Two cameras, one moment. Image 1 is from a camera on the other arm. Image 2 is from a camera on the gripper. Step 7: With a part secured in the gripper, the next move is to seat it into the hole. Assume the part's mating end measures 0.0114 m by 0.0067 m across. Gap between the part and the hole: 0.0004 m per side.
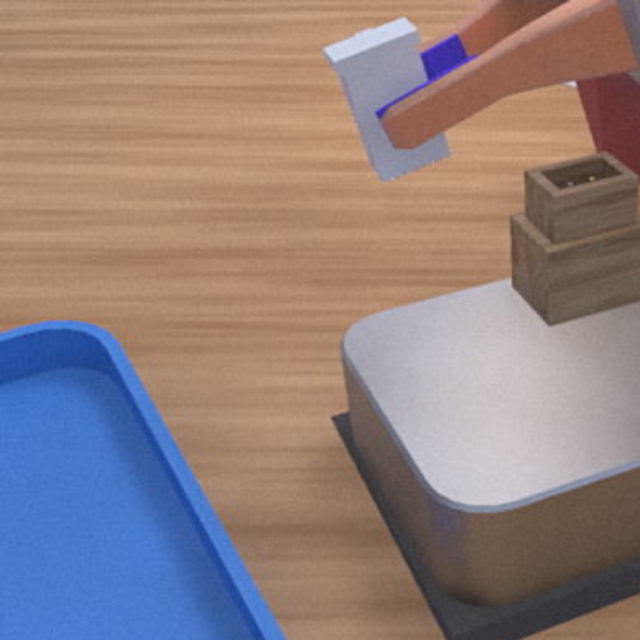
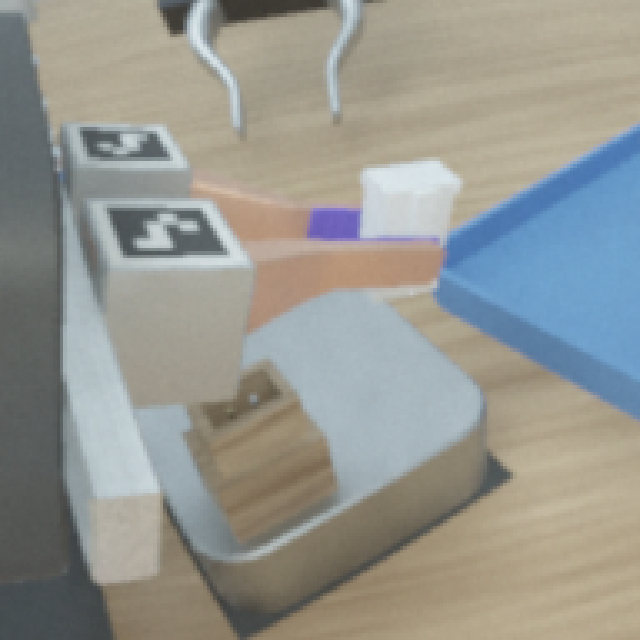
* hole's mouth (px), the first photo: (581, 173)
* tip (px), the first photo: (411, 162)
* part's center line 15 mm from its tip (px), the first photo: (380, 71)
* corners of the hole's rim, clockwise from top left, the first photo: (539, 171), (602, 157), (623, 174), (559, 189)
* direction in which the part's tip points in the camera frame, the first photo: [0.24, 0.73, 0.64]
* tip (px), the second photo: (394, 285)
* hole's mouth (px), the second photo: (239, 398)
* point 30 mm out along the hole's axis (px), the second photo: (191, 241)
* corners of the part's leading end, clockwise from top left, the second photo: (354, 280), (414, 267), (435, 289), (374, 304)
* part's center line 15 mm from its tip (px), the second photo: (407, 204)
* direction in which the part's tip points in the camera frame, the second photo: [-0.15, 0.84, 0.52]
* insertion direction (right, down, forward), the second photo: [0.06, 0.81, 0.58]
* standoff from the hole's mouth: 7.9 mm
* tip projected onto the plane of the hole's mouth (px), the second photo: (399, 321)
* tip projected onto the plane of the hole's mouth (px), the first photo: (415, 208)
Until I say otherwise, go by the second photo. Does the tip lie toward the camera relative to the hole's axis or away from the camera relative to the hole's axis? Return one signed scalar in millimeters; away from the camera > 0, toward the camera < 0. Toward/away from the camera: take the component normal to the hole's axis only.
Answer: 10.0
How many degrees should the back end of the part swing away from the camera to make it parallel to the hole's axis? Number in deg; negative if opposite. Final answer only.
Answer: -0.7
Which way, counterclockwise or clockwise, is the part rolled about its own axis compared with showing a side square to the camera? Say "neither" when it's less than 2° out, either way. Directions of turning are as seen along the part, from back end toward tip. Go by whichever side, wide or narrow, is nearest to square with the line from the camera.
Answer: counterclockwise
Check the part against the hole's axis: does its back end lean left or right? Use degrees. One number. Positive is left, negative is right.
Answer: -12.9
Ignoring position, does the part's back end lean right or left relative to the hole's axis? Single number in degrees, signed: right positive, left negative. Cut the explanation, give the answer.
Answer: 12.9
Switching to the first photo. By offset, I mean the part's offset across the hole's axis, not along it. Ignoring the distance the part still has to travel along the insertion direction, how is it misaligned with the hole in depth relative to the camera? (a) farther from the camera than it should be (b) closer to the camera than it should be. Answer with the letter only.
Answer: b
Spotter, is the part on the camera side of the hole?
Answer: Yes
